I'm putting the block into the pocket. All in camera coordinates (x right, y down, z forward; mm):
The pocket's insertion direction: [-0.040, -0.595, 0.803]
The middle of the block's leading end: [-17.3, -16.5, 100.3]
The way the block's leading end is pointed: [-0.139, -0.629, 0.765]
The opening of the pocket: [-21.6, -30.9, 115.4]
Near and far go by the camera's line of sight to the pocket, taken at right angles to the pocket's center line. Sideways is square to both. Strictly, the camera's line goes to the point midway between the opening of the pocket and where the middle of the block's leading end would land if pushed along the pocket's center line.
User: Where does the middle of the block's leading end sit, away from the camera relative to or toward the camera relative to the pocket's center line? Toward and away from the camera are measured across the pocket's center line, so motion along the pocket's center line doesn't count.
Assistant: Away
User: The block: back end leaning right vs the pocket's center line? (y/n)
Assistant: Yes
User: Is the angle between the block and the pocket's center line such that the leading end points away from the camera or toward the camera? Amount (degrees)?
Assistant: 0.9° toward
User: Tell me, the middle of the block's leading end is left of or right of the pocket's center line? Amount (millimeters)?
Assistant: 4 mm right
